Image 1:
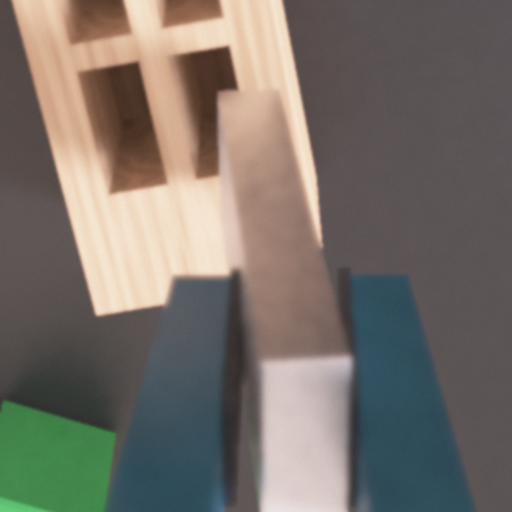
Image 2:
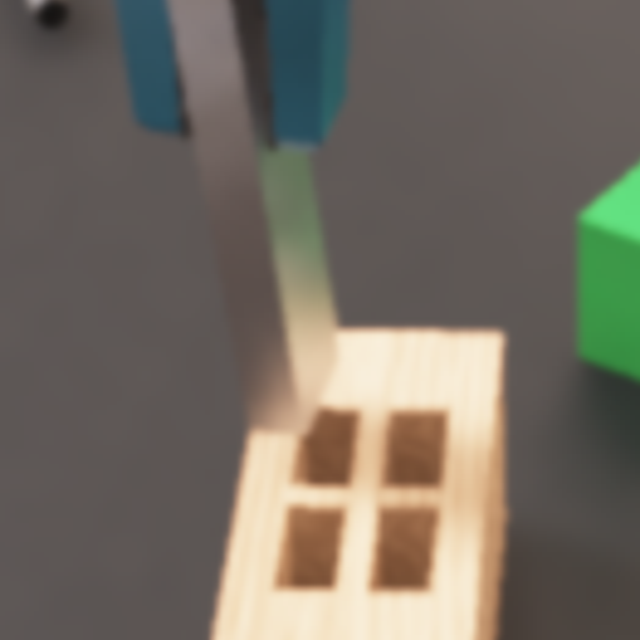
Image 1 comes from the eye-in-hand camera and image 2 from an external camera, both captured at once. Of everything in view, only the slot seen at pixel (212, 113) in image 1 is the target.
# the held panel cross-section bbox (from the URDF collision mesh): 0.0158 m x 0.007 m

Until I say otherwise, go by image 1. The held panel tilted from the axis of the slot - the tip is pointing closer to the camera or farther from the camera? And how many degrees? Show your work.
If it were straight, the held panel would be seen about 25° from end-on
It's seen about 24° from end-on
Its rear end leans 25 - 24 = 1° closer to the camera, so its tip points farther from the camera
Answer: farther, 1°
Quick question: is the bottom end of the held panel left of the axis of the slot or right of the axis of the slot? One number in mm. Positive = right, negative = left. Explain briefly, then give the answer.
Tip at x=249, y=153, slot at x=212, y=113
Gap along the axis ≈ 4.4 mm
Pushed straight in, it lands at x=249, y=137
Its miss has a component of 37.9 px right
Scale that way ≈ 8.49 px/mm
Offset = 37.9 / 8.49 = 4.5 mm
Answer: +4.5
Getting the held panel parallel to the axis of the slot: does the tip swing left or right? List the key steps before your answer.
Tip at x=249, y=153
50 mm back along its center line: x=294, y=391
If it were straight, that would be at x=245, y=401
The difference has a component of 48.7 px right
At about 11.89 px/mm, that's 48.7 / 11.89 = 4.1 mm
Its rear end leans asin(4.1 / 50) = 5° that way, so its tip points left
Answer: right
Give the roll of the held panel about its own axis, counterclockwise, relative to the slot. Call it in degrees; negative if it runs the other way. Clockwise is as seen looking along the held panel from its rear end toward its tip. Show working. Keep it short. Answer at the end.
Across its tip, its midline runs from x=219, y=154 to x=279, y=152
Matched to the slot, that would run from x=219, y=159 to x=278, y=147
So it's rolled about 10° clockwise
Answer: -10
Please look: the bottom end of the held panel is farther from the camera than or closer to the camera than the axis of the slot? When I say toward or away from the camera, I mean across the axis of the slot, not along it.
farther
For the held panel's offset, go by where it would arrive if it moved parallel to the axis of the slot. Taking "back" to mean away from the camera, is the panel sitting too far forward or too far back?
too far back
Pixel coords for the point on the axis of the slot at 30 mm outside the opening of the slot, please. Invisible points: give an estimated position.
x=203, y=233
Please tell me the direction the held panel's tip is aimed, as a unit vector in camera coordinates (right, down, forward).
[-0.10, -0.36, 0.93]
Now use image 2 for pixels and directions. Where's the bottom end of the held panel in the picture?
x=295, y=396
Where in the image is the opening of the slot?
x=325, y=446
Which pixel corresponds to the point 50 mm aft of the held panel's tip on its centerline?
x=228, y=10
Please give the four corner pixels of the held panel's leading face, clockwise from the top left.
x=286, y=356, x=341, y=359, x=306, y=437, x=249, y=434
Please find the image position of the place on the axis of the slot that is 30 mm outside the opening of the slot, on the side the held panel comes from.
x=310, y=225
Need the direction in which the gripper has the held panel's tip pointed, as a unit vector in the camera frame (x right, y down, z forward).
[0.09, 0.70, 0.71]
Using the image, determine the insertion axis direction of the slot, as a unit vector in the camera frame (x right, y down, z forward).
[0.01, 0.70, 0.72]
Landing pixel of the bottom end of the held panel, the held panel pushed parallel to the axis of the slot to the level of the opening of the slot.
x=298, y=426
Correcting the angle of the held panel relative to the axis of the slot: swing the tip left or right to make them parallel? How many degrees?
left, 5°
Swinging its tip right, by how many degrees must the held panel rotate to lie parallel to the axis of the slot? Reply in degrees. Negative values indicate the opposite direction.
-5
